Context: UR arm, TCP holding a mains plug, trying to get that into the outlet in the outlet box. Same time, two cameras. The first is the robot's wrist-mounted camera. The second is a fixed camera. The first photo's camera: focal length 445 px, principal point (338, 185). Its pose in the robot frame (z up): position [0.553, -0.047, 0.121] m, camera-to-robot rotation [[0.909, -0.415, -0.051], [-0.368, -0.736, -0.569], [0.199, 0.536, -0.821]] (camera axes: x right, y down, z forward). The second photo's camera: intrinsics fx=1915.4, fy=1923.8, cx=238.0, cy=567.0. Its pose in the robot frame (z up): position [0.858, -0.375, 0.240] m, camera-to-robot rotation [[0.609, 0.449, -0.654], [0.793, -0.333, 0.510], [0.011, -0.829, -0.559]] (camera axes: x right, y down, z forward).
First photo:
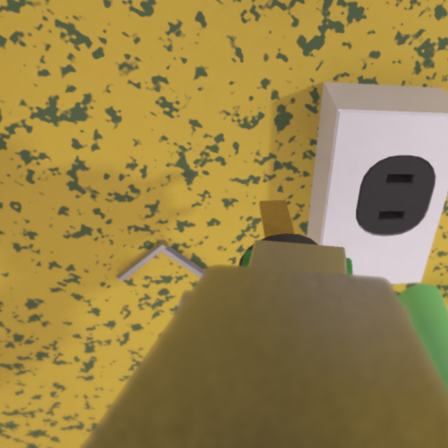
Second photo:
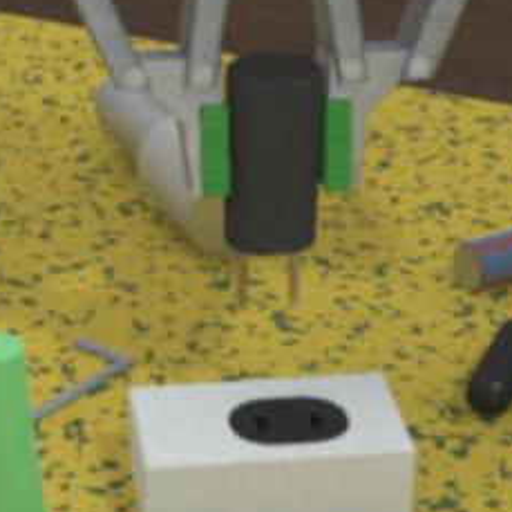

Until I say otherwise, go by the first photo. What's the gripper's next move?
Swing the mains plug's back end 2.3 degrees left, pivoting on its tip. Move the mains plug 33.5 mm right and 14.6 mm farther from the camera. Then slide it straight in.

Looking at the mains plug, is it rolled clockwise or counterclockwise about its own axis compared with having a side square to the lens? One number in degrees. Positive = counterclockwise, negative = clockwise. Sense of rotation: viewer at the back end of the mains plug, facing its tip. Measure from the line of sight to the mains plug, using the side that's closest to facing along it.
-11.3
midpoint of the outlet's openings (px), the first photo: (395, 197)
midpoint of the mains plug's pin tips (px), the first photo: (271, 223)
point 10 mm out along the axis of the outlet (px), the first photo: (406, 218)
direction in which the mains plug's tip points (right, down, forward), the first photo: [-0.24, -0.54, 0.81]
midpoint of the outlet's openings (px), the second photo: (288, 419)
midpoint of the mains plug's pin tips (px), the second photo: (267, 303)
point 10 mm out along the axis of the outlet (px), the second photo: (289, 381)
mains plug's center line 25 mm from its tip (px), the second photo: (270, 209)
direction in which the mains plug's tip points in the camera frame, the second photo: [-0.02, 0.80, 0.59]
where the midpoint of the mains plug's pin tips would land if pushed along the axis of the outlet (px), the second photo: (266, 346)
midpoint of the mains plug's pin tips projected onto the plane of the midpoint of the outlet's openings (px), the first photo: (267, 197)
